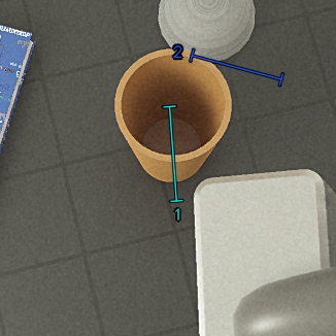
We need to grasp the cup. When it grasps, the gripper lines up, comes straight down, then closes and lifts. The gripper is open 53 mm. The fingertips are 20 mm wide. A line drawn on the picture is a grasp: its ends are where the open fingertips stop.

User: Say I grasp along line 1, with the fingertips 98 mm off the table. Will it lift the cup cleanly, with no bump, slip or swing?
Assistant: Yes
